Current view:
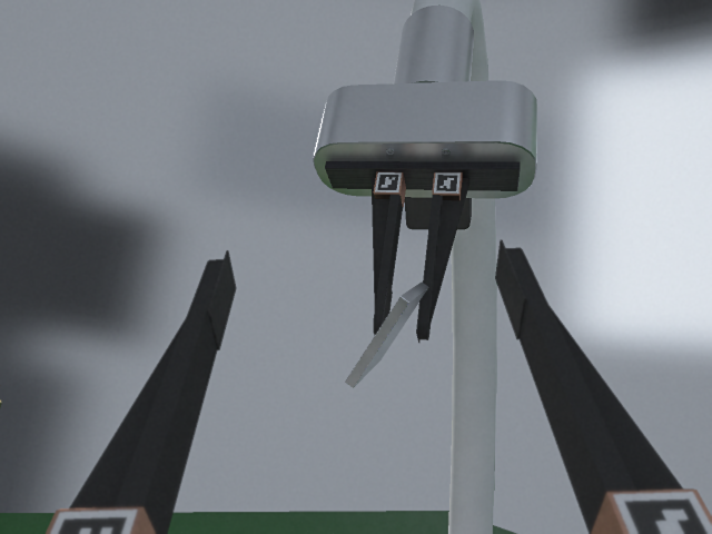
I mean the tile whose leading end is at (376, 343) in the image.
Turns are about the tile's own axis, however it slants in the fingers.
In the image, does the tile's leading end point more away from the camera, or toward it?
Toward

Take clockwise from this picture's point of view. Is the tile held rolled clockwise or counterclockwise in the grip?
Clockwise

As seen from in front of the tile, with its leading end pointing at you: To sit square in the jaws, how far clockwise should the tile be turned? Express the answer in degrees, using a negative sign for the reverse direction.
-31
